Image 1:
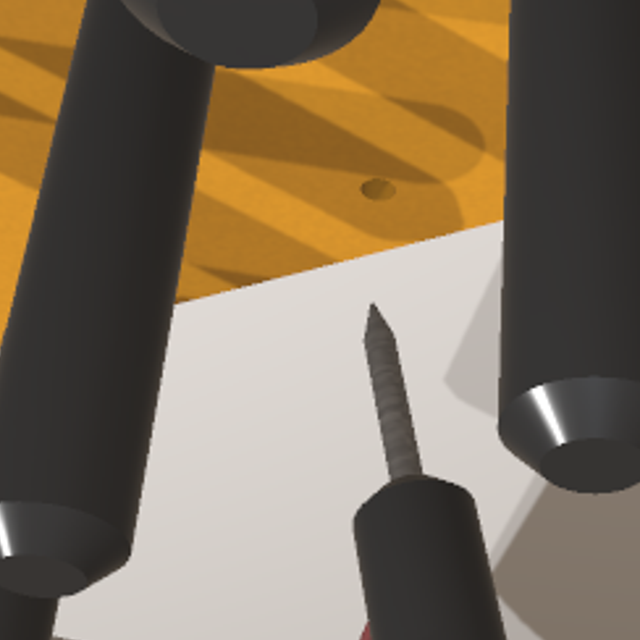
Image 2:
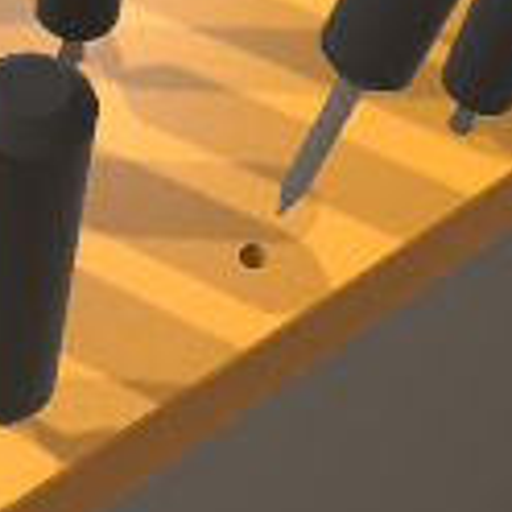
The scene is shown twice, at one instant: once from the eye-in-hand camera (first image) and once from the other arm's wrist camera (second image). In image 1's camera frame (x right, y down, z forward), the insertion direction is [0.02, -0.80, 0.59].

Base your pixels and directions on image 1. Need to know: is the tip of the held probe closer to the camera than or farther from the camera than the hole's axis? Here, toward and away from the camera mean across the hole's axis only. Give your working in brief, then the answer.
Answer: Image 1: tip at [372, 304], hole at [378, 190]
Image 2: tip at [279, 213], hole at [253, 256]
Let g be the gap along the axis, d the offset away from image 1's camera, and s the offset to the right in image 1
s ≈ 0.3 mm
In image 1 it looks 9.4 mm out along the axis: 0.78 g + 0.63 d = 9.4
In image 2 it looks 4.8 mm out along the axis: 0.55 g - 0.75 d + 0.36 s = 4.8
Solving: g = 10.7 mm, d = 1.6 mm
Answer: Farther

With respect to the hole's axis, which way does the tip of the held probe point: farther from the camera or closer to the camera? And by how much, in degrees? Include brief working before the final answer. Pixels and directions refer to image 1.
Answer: If it were straight, the held probe would be seen about 55° from end-on
It's seen about 48° from end-on
Its back end leans 55 - 48 = 7° closer to the camera, so its tip points farther from the camera
Answer: 7 degrees farther

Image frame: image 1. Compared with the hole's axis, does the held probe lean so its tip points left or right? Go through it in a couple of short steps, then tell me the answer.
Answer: Tip at [372, 304]
20 mm back along its center line: [411, 501]
If it were straight, that would be at [353, 522]
The difference has a component of 55.4 px right
At about 13.45 px/mm, that's 55.4 / 13.45 = 4.1 mm
Its back end leans asin(4.1 / 20) = 12° that way, so its tip points left
Answer: Left
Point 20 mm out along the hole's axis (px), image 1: [360, 389]
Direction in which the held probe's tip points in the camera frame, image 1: [-0.20, -0.72, 0.67]
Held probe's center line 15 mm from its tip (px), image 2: [339, 105]
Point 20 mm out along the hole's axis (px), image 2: [292, 143]
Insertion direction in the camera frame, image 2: [-0.10, 0.51, 0.85]
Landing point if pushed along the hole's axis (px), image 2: [258, 270]
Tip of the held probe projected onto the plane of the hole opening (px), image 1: [381, 202]
